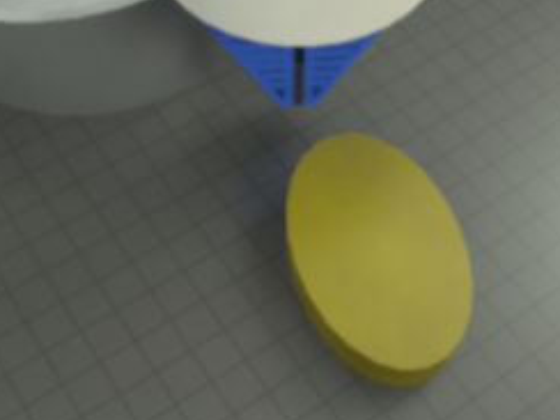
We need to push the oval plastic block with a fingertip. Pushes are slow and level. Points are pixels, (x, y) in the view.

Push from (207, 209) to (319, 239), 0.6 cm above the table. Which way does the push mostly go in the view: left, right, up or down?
right

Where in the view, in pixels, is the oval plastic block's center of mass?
(374, 254)

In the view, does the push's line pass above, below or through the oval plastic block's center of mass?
Through it

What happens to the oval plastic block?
It slides along with almost no turn.
